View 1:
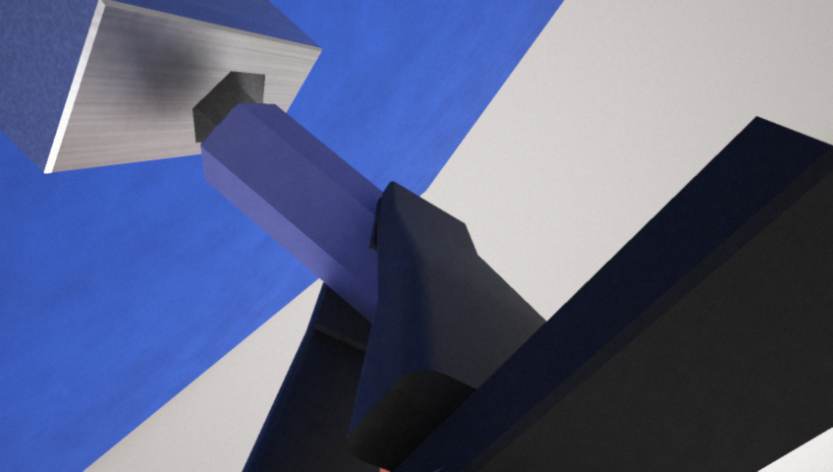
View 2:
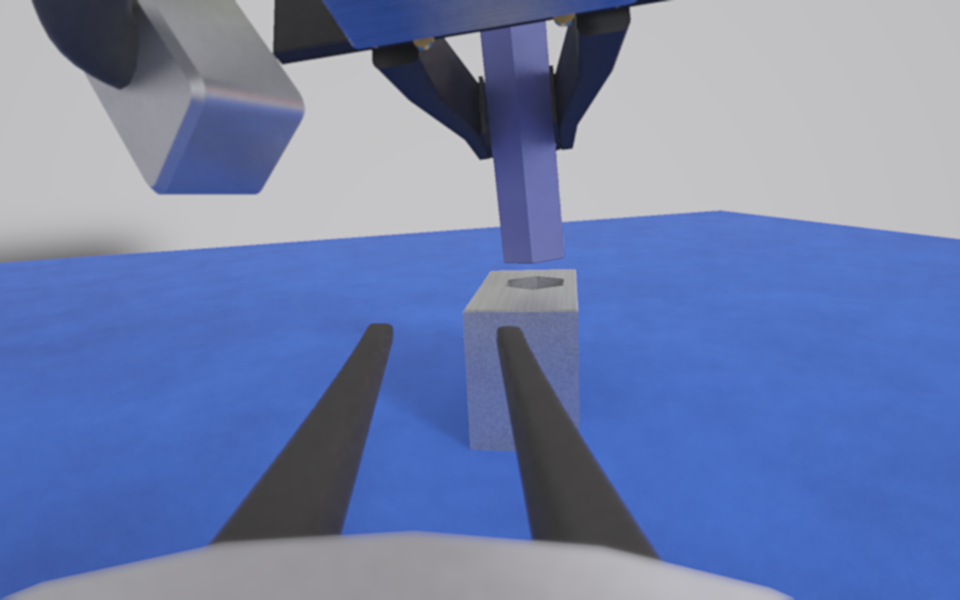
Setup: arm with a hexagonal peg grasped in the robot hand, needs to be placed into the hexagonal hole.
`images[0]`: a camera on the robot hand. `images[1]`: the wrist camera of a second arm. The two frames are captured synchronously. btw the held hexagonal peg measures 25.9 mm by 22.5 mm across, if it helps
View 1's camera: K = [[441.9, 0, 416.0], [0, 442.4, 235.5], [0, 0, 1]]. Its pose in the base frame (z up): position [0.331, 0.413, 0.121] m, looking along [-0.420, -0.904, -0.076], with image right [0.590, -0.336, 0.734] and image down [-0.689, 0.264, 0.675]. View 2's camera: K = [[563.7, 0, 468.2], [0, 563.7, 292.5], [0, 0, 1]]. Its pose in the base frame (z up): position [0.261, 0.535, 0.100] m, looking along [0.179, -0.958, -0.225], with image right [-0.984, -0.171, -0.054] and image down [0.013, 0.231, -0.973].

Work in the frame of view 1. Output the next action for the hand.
Swing the hexagonal peg's back end 3° down in the image, pivoting on its tip. Move the hexagonal peg 5 mm up in the image and 7 mm away from the camera. Then slide it straight in.
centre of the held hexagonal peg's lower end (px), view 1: (238, 139)
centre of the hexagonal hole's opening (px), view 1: (230, 108)
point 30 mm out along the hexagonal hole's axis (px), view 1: (310, 182)
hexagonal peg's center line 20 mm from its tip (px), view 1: (297, 188)
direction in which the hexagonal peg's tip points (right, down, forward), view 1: [-0.77, -0.63, 0.10]
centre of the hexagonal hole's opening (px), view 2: (534, 282)
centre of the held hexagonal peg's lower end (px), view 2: (534, 258)
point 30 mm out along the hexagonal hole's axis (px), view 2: (532, 207)
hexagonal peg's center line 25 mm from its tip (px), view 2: (528, 192)
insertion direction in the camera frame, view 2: [0.05, 0.97, 0.23]
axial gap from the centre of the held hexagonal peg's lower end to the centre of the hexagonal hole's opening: 11 mm
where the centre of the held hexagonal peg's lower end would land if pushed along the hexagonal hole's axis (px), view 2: (535, 286)
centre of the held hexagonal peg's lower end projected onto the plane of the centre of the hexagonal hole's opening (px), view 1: (207, 110)
